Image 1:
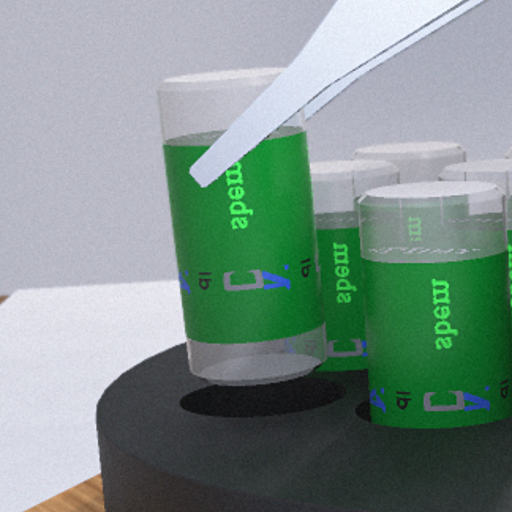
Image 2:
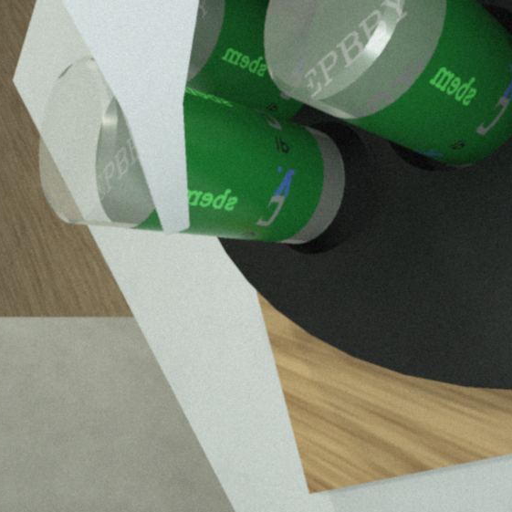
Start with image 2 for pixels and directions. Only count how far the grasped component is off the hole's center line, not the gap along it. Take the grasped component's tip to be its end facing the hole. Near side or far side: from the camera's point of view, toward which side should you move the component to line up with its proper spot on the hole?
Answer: Far side
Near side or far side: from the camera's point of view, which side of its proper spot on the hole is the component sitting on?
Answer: Near side
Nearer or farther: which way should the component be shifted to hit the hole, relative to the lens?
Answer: Farther
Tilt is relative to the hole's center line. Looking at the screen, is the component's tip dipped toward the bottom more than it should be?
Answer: No
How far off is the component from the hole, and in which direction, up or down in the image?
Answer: 1 mm down
